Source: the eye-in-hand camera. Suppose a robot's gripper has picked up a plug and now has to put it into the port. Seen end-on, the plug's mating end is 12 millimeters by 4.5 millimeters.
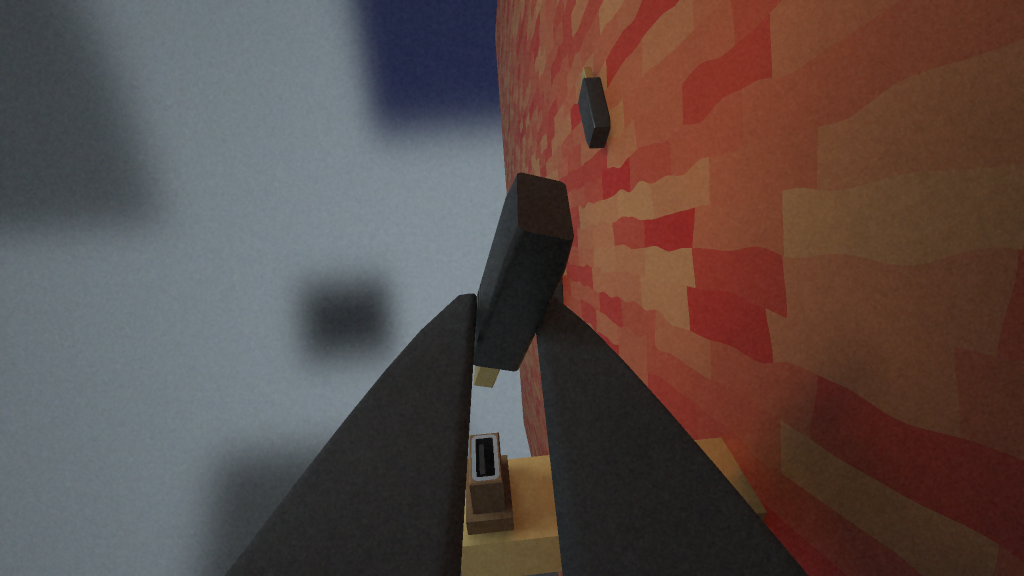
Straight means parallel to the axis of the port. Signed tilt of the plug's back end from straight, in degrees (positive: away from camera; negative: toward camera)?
-16°
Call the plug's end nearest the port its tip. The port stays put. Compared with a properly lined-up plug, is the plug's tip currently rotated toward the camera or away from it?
The tip is rotated 16° away from the camera.
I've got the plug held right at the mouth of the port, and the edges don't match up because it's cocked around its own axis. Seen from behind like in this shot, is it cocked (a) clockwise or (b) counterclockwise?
a
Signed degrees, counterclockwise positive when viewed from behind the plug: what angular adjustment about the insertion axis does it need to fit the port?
+3
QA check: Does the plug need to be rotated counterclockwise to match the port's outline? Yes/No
Yes
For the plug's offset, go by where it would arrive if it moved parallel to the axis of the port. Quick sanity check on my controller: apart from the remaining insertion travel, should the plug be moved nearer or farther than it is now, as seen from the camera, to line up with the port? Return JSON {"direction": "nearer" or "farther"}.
{"direction": "nearer"}
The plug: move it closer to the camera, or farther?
Closer
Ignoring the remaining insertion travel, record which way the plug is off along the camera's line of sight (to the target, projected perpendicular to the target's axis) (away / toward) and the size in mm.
Away, 1 mm
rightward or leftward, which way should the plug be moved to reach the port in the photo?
leftward
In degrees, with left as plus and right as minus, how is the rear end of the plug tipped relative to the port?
-15°
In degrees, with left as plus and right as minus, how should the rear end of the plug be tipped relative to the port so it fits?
+15°
